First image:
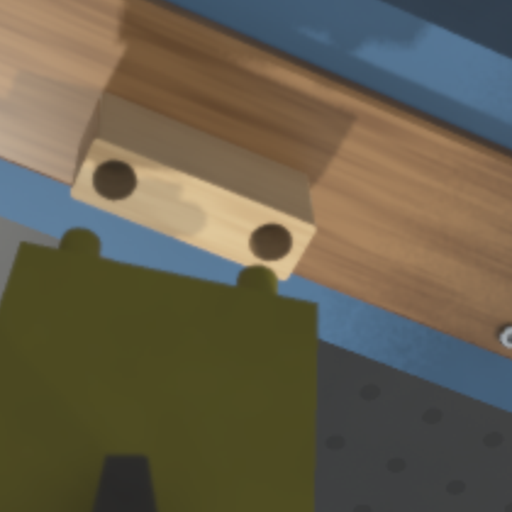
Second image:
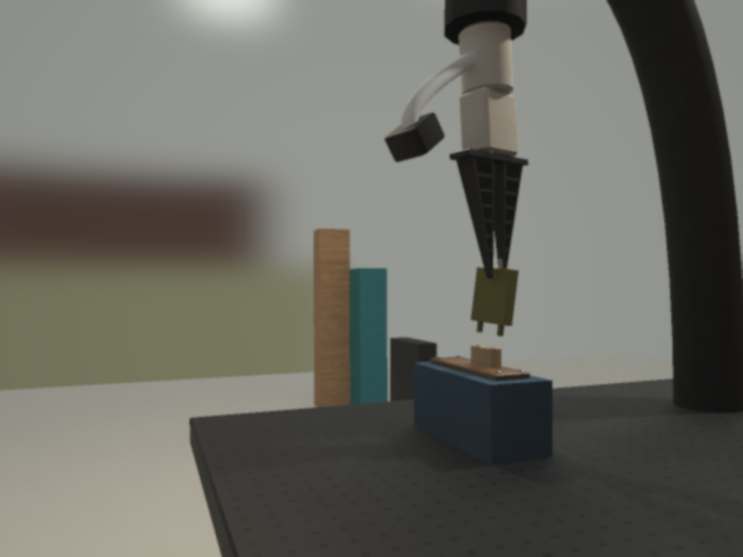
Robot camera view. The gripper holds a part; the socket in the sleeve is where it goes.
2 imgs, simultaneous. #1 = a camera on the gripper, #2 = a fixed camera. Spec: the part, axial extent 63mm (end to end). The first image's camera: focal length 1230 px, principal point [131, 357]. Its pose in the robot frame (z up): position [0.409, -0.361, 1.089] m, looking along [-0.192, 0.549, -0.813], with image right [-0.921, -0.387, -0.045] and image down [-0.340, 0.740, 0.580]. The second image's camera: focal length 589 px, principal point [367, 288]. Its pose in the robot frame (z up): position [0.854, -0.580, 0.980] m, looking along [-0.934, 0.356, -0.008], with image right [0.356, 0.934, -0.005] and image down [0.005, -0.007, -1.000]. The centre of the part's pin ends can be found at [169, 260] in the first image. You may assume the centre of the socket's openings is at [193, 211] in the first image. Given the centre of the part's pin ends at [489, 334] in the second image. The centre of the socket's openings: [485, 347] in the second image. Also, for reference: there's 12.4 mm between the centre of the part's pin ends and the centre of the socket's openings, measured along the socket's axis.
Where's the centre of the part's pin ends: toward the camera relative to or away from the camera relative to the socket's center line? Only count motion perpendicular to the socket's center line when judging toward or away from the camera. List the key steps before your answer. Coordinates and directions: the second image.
The second image: tip at [489, 334], socket at [485, 347]
The first image: tip at [169, 260], socket at [193, 211]
Let g be the gap along the axis, d the offset away from the second image's camera, and s the offset to the right in the second image
s ≈ 3.7 mm
In the second image it looks 12.3 mm out along the axis: 0.99 g + 0.11 d = 12.3
In the first image it looks 7.2 mm out along the axis: 0.48 g + 0.73 d + 0.48 s = 7.2
Solving: g = 12.5 mm, d = -0.8 mm
Answer: Toward
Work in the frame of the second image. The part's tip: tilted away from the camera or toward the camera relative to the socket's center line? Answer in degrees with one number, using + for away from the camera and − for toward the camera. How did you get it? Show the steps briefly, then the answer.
If it were straight, the part would be seen about 85° from end-on
It's seen about 87° from end-on
Its back end leans 87 - 85 = 2° away from the camera, so its tip points toward the camera
Answer: -2
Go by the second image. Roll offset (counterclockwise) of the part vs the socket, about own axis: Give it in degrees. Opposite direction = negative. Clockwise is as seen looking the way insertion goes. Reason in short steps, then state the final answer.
Across its tip, its midline runs from [477, 331] to [502, 336]
Matched to the socket, that would run from [480, 332] to [499, 336]
So it's rolled about 13° counterclockwise
Answer: 13
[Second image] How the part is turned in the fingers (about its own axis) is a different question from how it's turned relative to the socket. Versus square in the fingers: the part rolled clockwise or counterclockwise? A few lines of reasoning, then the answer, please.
Across its tip, its midline runs from [477, 331] to [502, 336]
Square in the fingers, that would run from [475, 331] to [503, 336]
So it's rolled about 9° clockwise
Answer: Clockwise
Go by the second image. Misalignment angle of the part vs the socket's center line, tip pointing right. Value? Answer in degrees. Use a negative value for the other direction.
-7
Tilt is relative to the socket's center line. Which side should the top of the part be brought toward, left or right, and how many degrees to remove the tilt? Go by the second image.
Left, 7°
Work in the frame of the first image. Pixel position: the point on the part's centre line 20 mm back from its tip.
[154, 347]
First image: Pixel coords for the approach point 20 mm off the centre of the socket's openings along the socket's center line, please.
[193, 279]
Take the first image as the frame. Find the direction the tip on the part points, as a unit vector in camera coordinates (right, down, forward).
[0.13, -0.65, 0.75]
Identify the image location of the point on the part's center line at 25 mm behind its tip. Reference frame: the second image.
[492, 308]
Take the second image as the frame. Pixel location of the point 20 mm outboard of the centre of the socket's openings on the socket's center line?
[485, 326]
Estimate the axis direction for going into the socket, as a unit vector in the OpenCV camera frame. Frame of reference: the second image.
[0.00, 1.00, 0.01]
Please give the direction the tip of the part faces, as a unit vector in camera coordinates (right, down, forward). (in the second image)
[-0.12, 0.99, 0.00]
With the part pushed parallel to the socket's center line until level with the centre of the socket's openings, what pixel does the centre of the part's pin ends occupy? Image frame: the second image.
[489, 347]
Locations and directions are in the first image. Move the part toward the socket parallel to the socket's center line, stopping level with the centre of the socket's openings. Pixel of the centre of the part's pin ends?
[171, 219]
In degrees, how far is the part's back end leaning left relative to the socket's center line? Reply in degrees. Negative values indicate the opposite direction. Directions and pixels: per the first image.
5
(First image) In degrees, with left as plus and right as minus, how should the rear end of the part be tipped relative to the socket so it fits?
-5°
